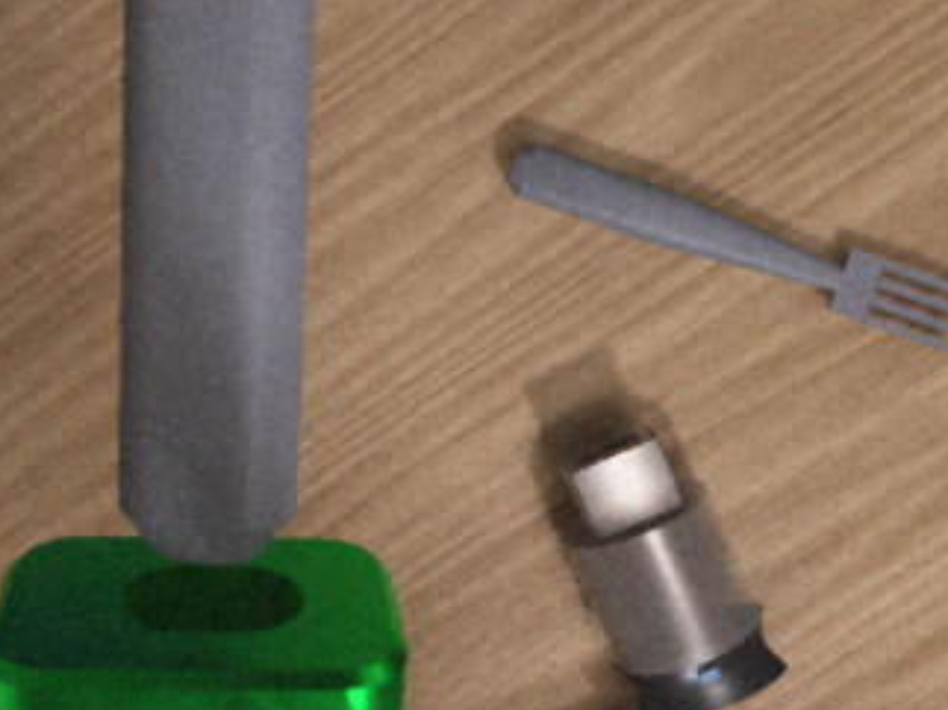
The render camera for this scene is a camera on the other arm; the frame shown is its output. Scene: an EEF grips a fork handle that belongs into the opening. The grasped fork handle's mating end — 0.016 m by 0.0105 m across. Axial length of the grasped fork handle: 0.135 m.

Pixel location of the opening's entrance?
(212, 597)

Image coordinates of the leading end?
(206, 547)

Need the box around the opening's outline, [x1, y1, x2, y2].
[119, 565, 304, 632]

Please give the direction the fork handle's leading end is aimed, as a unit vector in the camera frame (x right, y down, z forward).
[-0.04, 0.99, 0.16]

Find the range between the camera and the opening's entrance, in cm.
11.7 cm

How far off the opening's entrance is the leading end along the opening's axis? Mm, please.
6.4 mm

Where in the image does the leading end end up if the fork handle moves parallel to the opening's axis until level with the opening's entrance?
(205, 612)

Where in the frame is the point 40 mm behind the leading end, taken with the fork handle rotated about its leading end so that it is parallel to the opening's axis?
(214, 101)

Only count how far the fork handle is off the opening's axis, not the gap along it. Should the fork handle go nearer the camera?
No

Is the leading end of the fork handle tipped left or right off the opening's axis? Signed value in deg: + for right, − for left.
0

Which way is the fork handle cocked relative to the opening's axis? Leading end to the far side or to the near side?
near side

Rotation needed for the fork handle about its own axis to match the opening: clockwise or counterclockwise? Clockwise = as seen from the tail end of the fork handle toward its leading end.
counterclockwise

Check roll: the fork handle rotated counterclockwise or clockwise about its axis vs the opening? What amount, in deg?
clockwise, 12 deg
